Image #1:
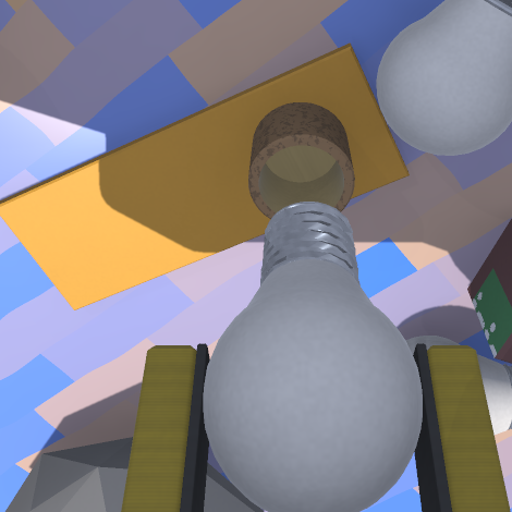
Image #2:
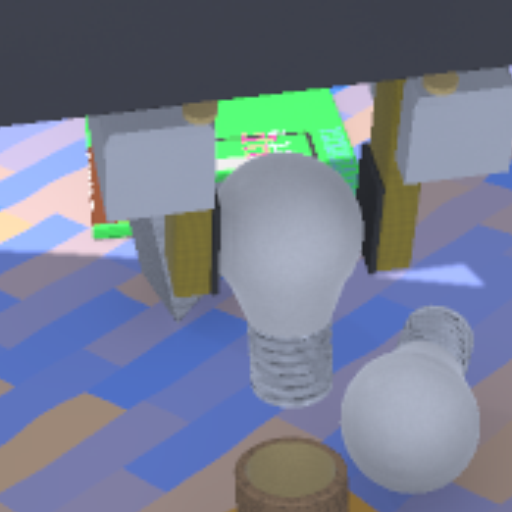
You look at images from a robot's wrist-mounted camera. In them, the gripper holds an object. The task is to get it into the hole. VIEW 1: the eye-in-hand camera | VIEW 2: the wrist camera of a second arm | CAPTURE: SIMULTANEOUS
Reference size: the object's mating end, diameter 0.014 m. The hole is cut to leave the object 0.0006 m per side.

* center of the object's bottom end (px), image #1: [308, 236]
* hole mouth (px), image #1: [301, 183]
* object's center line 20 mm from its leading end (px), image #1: [310, 333]
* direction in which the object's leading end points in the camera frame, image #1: [0.01, -0.47, 0.88]
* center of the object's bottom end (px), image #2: [292, 384]
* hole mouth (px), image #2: [290, 469]
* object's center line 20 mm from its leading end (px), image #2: [287, 280]
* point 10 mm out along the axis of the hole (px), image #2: [288, 417]
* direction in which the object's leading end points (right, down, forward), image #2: [0.07, 0.93, 0.37]
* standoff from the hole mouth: 16.3 mm
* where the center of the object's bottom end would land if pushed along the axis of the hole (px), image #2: [295, 468]
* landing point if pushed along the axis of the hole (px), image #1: [306, 183]
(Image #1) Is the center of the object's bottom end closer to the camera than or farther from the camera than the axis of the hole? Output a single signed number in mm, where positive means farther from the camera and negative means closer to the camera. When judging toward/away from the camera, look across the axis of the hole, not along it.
0.0
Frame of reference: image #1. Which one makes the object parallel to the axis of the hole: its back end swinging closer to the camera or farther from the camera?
closer
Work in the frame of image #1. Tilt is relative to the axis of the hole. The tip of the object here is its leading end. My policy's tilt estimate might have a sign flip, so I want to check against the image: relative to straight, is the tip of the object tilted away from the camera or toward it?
The tip is tilted toward the camera.
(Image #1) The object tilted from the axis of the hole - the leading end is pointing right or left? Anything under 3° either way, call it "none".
none
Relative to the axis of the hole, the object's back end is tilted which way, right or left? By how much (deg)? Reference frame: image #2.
0°
